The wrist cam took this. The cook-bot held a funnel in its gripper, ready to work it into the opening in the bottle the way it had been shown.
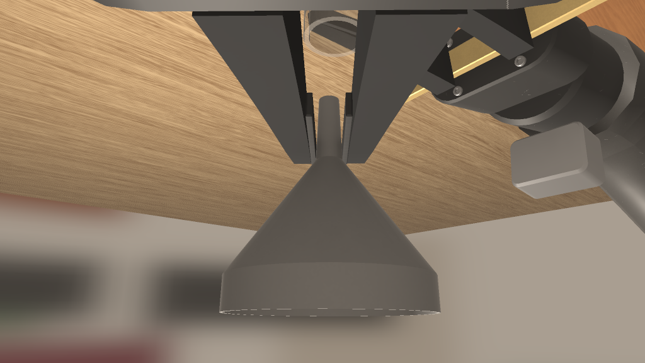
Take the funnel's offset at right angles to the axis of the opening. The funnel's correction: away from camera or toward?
Toward the camera.

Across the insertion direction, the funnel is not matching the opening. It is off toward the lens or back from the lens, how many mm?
Back from the lens, 4 mm.

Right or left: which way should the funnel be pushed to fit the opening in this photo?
It should be pushed to the right.

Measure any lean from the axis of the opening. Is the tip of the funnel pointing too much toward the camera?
No

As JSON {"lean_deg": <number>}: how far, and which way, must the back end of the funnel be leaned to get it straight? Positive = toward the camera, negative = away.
{"lean_deg": -2}

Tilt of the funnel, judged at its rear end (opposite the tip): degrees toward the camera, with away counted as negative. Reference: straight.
2°
